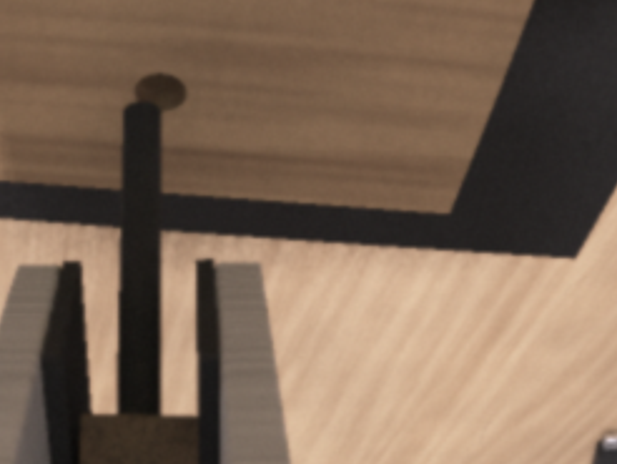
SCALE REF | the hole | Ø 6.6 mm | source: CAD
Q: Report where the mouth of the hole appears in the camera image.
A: (160, 92)
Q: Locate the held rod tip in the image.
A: (142, 112)
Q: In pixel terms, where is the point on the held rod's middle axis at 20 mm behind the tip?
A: (140, 251)
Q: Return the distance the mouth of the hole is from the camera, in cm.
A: 13.0 cm
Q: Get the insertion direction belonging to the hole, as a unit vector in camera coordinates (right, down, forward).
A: [0.03, -0.76, 0.65]
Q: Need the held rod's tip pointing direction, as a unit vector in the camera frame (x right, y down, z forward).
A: [-0.02, -0.85, 0.52]
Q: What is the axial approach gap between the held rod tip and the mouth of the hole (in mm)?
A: 0.5
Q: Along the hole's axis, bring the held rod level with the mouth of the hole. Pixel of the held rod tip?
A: (142, 109)
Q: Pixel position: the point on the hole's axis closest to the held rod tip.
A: (160, 95)
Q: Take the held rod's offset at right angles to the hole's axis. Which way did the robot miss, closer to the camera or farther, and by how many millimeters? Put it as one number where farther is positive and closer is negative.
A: +3.3 mm
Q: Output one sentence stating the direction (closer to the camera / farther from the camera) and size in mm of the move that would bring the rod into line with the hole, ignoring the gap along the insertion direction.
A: Move it 3.3 mm closer to the camera.
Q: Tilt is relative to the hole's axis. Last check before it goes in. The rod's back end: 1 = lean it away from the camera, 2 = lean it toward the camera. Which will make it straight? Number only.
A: 2
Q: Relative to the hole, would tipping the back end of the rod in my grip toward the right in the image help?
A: No
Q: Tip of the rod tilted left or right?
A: Left
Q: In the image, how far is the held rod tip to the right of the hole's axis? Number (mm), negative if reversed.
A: -2.1
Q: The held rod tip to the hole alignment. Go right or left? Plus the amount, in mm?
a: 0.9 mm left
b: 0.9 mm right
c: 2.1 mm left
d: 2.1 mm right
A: d
